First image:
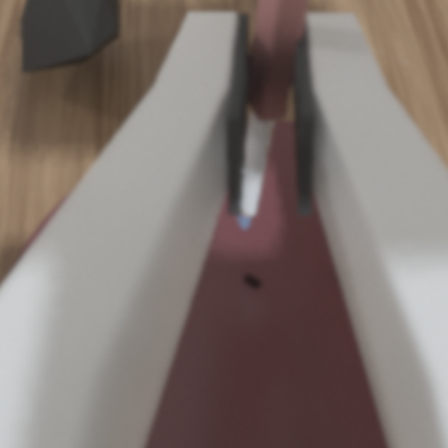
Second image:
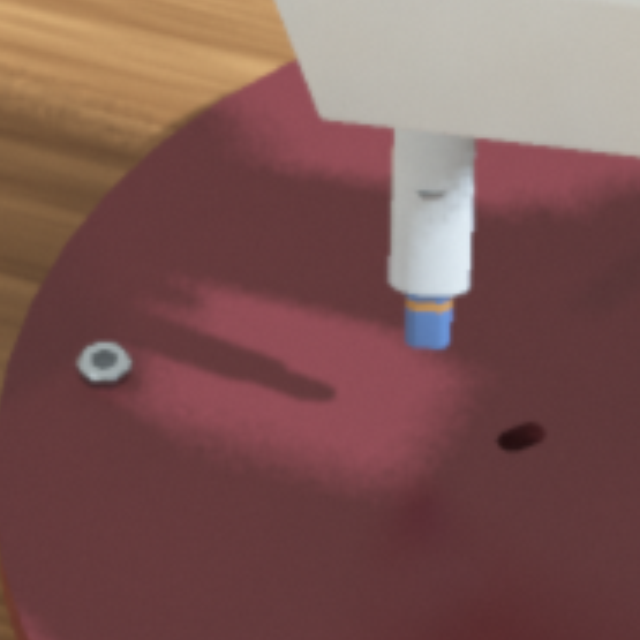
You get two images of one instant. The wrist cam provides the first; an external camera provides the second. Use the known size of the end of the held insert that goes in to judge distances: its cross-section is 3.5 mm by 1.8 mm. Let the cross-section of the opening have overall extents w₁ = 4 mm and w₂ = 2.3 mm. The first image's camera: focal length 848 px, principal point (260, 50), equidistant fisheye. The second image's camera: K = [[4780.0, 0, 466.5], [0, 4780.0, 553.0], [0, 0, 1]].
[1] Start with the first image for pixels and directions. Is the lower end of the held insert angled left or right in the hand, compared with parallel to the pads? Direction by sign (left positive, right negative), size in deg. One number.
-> 7

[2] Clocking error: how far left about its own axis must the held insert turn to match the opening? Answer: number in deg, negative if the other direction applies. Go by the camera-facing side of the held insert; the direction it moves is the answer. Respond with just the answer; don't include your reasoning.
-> -32

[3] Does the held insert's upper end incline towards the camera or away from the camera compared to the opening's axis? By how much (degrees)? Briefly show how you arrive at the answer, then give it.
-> If it were straight, the held insert would be seen about 36° from end-on
It's seen about 39° from end-on
Its upper end leans 39 - 36 = 3° away from the camera, so its lower end points towards the camera
Answer: away, 3°

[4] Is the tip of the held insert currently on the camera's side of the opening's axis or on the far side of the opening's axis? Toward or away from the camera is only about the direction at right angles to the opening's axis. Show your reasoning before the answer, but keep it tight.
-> The first image: lower end at (243, 221), opening at (252, 281)
The second image: lower end at (426, 341), opening at (521, 437)
Let g be the gap along the axis, d the offset away from the first image's camera, and s the offset to the right in the first image
s ≈ -1.4 mm
In the first image it looks 11.4 mm out along the axis: 0.53 g + 0.85 d + 0.01 s = 11.4
In the second image it looks -7.7 mm across the axis (right is positive): -0.94 d + 0.34 s = -7.7
Solving: g = 9.2 mm, d = 7.7 mm
Answer: far side

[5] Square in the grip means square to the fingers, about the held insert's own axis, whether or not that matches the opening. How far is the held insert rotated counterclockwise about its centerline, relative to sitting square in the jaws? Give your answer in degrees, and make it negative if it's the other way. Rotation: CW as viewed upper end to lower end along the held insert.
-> 21

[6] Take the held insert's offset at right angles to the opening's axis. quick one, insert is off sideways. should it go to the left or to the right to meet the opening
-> to the right

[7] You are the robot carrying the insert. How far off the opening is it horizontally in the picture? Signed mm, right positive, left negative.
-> -1.4 mm

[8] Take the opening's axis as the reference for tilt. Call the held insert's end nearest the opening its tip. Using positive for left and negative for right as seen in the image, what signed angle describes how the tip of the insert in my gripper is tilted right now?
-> 8°

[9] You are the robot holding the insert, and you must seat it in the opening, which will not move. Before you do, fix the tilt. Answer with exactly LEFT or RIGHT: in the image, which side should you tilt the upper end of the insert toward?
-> LEFT
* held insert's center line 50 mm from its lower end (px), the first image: (282, 9)
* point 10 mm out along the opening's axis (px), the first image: (251, 252)
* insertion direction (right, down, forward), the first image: [0.00, 0.74, 0.68]
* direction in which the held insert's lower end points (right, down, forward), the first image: [-0.13, 0.76, 0.64]
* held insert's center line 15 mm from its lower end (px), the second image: (432, 186)
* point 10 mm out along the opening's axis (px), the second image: (526, 351)
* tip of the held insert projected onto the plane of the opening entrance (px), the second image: (424, 420)
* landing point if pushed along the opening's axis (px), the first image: (244, 248)
